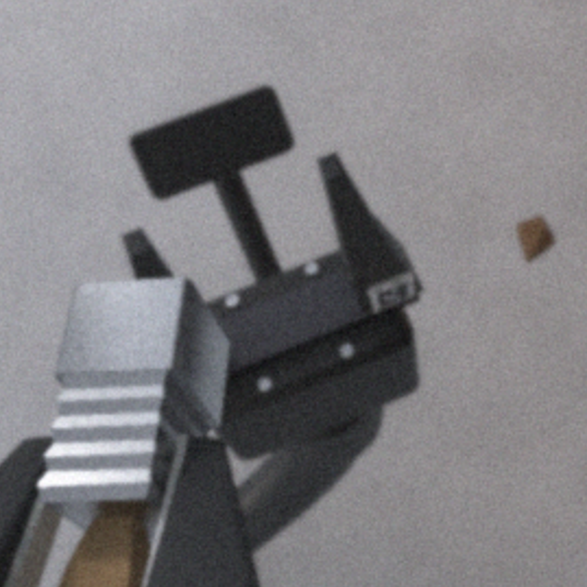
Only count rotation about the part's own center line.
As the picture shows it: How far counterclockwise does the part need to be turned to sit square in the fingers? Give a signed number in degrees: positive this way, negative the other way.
-7
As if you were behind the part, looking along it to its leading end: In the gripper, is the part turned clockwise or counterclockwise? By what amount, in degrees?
7° counterclockwise
